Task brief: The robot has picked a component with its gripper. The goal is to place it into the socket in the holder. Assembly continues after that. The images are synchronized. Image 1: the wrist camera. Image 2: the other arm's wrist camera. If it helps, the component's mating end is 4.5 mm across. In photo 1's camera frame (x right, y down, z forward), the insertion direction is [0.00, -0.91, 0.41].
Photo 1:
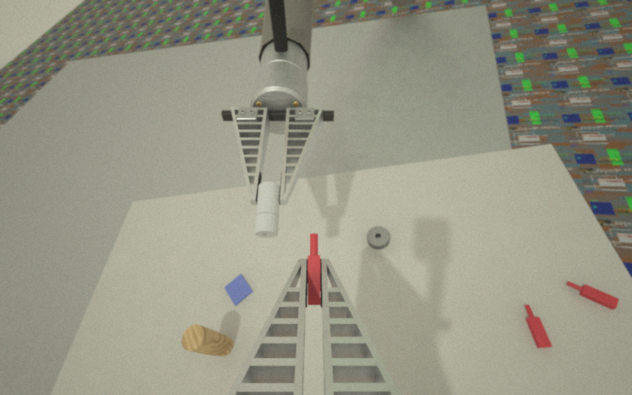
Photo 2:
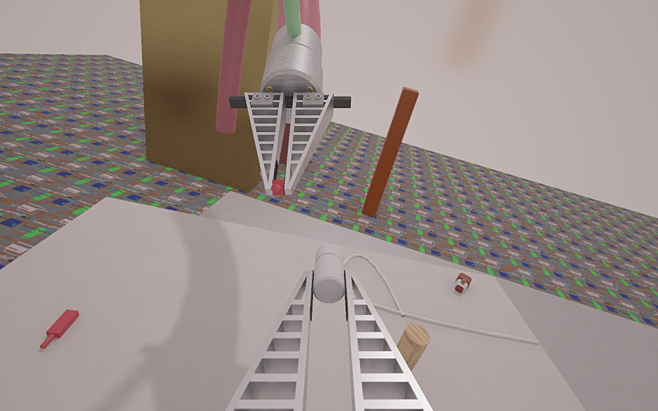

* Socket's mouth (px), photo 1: [266, 234]
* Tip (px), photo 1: [313, 233]
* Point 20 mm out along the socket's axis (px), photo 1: [264, 262]
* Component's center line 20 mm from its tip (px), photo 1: [313, 269]
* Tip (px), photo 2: [274, 188]
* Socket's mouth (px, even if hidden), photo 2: [328, 254]
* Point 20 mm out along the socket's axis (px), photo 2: [328, 241]
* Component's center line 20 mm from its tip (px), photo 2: [279, 187]
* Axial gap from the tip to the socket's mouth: 12 mm
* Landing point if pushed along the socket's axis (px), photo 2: [270, 194]
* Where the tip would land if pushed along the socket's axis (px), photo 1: [313, 214]

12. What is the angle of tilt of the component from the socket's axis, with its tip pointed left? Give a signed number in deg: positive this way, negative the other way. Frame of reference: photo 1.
1

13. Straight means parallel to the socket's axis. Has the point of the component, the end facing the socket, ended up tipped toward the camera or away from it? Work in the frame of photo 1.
Toward the camera

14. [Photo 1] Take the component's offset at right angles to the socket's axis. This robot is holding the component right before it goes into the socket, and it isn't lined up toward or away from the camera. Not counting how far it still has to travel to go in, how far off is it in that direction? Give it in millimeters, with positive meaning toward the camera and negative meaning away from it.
+43 mm

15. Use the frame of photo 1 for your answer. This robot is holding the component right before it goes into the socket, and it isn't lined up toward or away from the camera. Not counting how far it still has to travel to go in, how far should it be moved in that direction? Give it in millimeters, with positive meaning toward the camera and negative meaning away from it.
-43 mm
